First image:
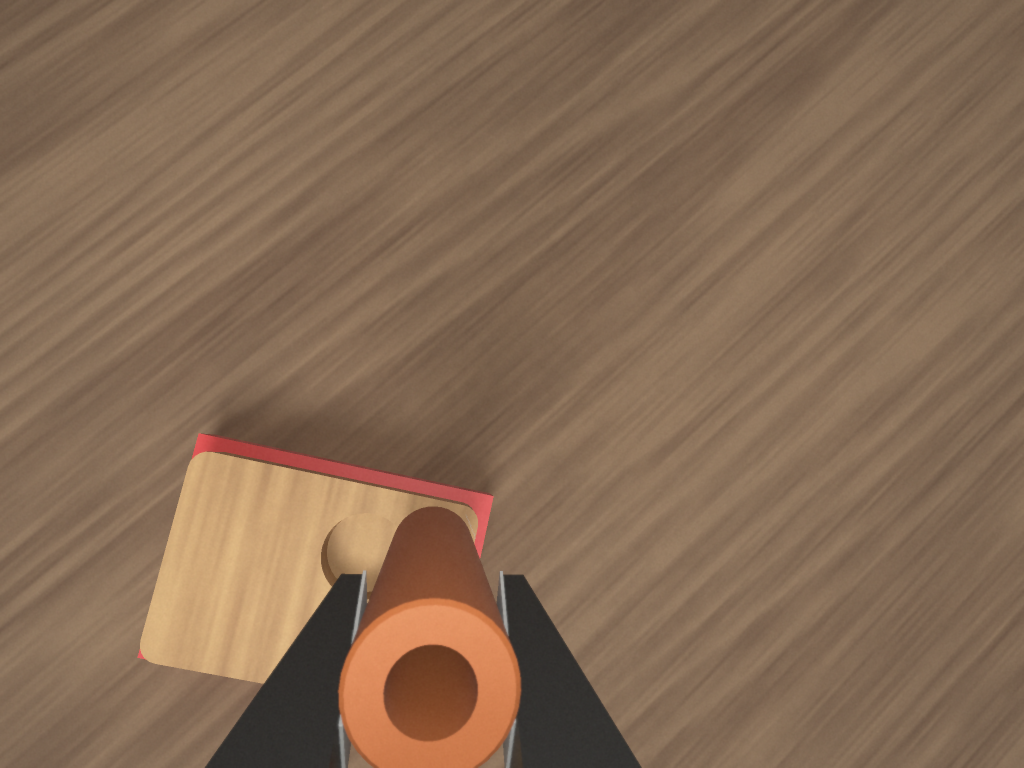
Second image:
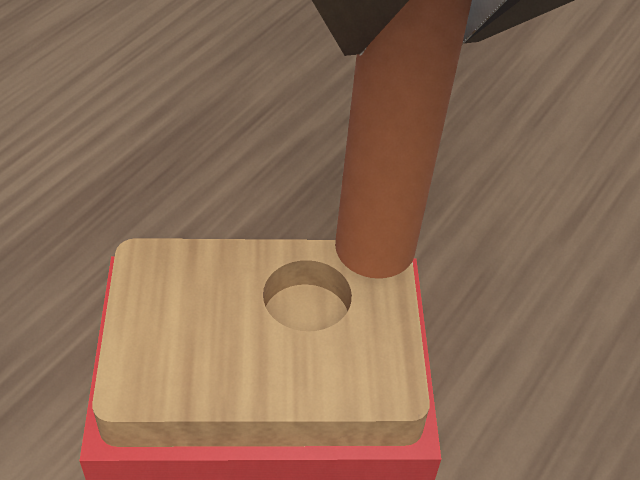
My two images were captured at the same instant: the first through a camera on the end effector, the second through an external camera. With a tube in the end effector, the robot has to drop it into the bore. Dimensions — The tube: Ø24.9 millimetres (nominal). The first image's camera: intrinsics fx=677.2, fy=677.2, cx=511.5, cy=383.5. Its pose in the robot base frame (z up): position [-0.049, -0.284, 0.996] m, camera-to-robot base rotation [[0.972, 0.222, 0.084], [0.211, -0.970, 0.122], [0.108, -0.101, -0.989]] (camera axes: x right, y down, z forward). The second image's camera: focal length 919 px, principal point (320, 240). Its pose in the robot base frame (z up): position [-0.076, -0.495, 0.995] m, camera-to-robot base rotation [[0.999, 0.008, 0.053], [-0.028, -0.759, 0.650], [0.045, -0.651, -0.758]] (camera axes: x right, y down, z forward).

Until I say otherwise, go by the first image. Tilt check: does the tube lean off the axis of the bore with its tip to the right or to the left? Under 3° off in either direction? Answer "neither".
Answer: neither

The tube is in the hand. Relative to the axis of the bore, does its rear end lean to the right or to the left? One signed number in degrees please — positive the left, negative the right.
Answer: 0

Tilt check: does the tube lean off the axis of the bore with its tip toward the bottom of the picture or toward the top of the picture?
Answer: Up

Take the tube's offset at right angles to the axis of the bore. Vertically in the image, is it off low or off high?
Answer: High

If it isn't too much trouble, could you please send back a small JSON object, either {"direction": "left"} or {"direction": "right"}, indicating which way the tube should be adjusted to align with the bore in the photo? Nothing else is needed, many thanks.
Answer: {"direction": "left"}

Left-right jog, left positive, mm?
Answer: 22.1 mm
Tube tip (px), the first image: (432, 546)
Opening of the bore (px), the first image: (364, 556)
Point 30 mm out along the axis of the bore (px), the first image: (352, 572)
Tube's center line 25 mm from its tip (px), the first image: (432, 561)
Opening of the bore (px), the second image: (307, 294)
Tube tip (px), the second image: (375, 246)
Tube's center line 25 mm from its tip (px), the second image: (384, 191)
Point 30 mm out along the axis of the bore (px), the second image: (311, 231)
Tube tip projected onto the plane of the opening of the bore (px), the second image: (371, 272)
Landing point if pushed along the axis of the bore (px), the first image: (432, 541)
